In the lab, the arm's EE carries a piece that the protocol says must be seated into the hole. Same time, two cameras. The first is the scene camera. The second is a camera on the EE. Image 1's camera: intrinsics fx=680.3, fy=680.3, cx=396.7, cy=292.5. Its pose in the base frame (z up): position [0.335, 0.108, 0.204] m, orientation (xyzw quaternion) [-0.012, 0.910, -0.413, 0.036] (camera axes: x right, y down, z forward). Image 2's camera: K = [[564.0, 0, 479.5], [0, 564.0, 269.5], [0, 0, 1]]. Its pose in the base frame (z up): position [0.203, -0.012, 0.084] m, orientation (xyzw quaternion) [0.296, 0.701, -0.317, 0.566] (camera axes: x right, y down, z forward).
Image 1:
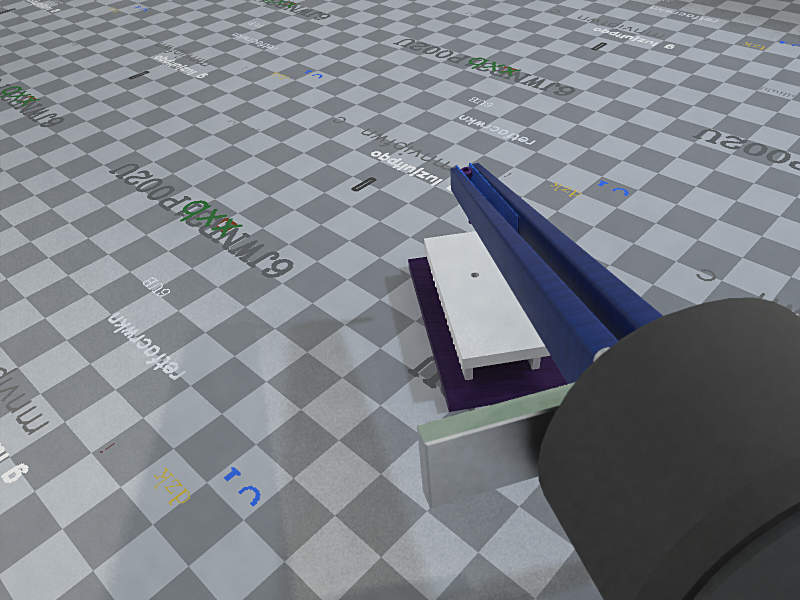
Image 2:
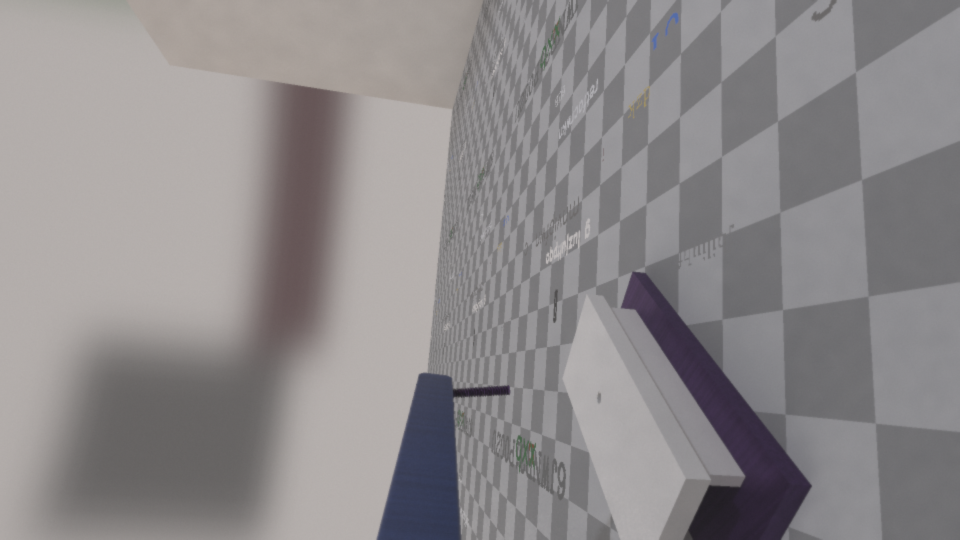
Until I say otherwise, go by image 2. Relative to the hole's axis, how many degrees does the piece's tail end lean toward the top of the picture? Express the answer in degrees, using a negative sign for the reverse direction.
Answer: -7

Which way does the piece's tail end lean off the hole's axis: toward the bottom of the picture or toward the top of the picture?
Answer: down

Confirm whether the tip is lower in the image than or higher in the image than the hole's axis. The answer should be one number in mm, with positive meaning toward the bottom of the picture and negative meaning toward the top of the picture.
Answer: 0

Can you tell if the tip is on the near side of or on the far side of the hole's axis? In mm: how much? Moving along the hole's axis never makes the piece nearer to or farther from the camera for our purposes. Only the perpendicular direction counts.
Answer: far side, 2 mm

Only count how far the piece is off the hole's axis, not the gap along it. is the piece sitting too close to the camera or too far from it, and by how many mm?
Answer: too far from the camera, 2 mm
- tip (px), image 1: [472, 222]
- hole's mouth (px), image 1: [474, 274]
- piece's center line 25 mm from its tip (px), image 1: [465, 170]
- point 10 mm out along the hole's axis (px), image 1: [475, 255]
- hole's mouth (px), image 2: [598, 397]
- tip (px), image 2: [509, 390]
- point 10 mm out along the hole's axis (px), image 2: [565, 395]
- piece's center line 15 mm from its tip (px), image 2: [456, 393]
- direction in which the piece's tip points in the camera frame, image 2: [0.99, -0.02, 0.14]
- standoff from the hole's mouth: 26 mm
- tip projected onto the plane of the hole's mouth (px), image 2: [596, 396]
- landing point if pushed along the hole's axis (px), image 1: [471, 272]
